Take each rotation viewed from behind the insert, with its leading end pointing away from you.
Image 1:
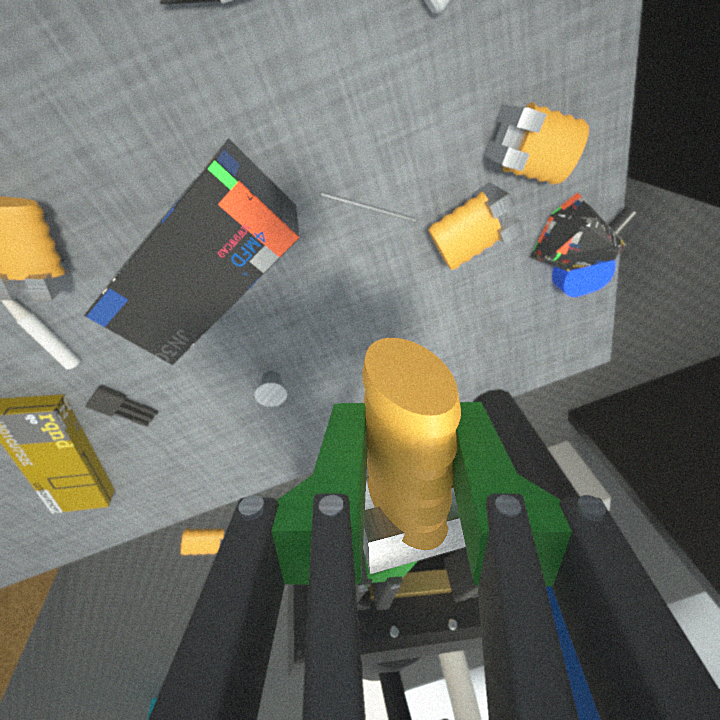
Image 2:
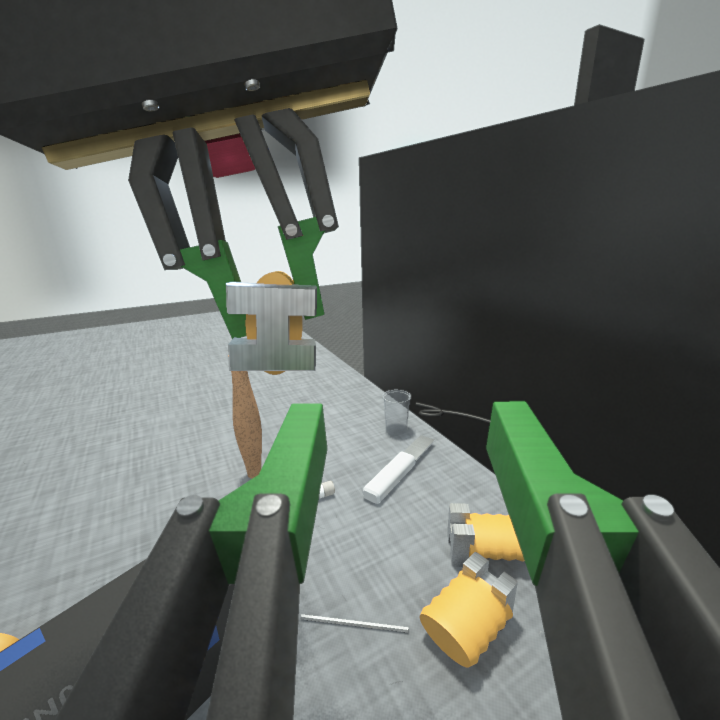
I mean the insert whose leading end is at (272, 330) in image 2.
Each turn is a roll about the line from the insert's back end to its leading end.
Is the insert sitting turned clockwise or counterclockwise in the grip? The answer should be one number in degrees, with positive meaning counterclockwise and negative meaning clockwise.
17

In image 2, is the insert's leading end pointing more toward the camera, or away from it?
toward
